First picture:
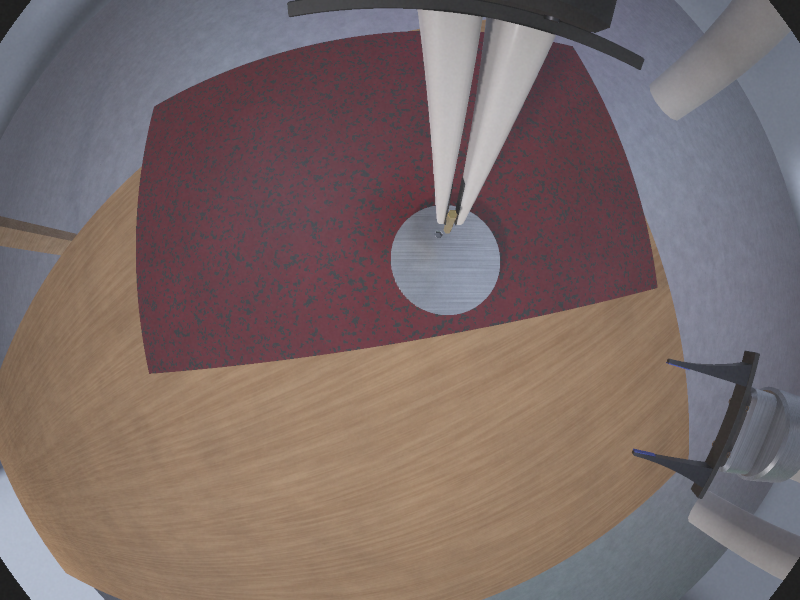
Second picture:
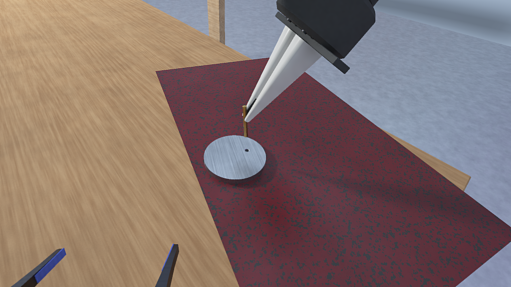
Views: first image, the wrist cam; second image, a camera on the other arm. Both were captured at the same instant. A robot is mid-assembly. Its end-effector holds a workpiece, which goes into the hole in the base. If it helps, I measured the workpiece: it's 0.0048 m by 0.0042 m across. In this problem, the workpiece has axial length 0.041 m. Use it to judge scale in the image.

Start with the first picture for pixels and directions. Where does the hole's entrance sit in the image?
[438, 234]
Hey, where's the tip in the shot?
[447, 230]
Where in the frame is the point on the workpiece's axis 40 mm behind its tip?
[452, 214]
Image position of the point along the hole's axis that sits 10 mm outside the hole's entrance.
[440, 231]
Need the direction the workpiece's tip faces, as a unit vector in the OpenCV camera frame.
[0.10, -0.05, 0.99]
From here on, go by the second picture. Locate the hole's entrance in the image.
[247, 150]
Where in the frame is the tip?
[246, 136]
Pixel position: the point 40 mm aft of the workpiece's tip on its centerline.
[244, 106]
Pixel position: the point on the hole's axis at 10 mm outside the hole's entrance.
[247, 144]
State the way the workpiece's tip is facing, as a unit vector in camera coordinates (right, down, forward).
[0.01, 0.80, 0.59]
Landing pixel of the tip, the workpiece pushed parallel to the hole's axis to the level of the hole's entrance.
[245, 151]
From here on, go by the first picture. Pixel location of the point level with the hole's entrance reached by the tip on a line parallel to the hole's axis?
[440, 238]
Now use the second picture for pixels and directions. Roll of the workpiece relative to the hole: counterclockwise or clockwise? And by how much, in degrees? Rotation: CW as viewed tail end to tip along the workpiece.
Can't tell exactly from this view: somewhere between 17 degrees clockwise and 19 degrees counterclockwise. I'd look again from closer, or from another side.
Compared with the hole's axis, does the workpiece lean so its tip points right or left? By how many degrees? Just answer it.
right, 6 degrees
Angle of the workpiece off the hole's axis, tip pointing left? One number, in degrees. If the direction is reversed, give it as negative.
-6
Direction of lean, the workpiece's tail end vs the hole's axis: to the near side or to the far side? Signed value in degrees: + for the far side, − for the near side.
+6
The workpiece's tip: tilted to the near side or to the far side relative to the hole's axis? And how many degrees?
near side, 6 degrees
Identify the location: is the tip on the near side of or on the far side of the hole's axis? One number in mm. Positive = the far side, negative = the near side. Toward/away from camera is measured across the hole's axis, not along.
-2.3
